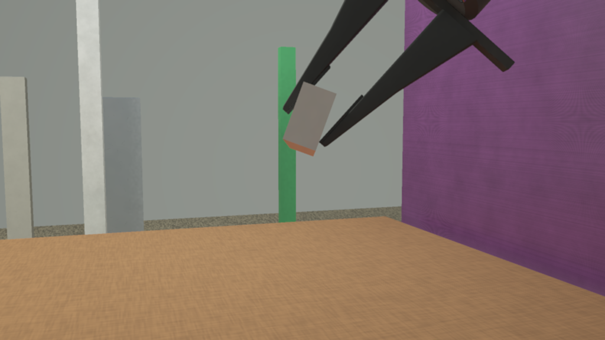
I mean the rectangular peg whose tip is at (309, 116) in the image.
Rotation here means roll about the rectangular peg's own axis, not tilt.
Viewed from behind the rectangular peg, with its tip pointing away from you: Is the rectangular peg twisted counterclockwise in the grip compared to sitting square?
No
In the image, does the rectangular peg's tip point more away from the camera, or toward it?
Toward
